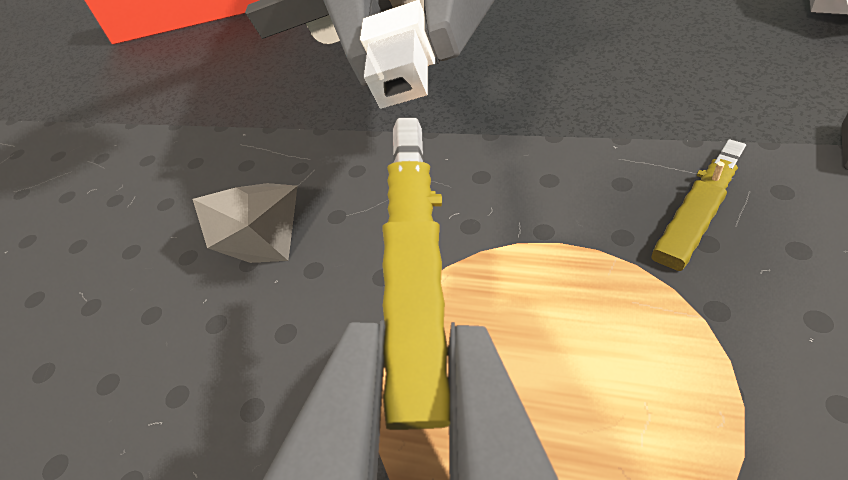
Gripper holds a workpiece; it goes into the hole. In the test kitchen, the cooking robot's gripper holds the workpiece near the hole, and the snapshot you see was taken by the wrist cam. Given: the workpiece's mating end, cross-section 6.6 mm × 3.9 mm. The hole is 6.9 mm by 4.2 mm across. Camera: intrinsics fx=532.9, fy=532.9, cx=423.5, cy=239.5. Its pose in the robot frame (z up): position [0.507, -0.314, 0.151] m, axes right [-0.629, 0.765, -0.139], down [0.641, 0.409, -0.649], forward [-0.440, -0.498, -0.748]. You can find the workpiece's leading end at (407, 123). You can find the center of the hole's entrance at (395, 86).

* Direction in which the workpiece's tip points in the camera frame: [-0.04, -0.85, 0.52]
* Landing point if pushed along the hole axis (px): (408, 99)
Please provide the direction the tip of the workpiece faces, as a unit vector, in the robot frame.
[-0.75, -0.64, 0.17]
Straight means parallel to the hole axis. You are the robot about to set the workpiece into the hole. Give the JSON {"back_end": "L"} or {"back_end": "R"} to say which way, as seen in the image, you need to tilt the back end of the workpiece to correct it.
{"back_end": "L"}
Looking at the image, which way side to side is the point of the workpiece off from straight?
Left
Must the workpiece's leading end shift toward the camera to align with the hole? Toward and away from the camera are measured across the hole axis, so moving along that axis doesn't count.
Yes
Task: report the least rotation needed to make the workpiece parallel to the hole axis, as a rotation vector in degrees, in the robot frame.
[4, -6, -2]
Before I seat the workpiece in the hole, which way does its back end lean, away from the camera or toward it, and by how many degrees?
Away from the camera, by 6.4 degrees.
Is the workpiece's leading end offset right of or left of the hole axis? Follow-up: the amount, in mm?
Right, 3.1 mm
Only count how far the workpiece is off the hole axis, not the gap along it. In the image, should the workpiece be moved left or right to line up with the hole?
Left
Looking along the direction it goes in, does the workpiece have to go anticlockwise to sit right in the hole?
Yes
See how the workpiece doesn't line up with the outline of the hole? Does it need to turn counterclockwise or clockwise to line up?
counterclockwise
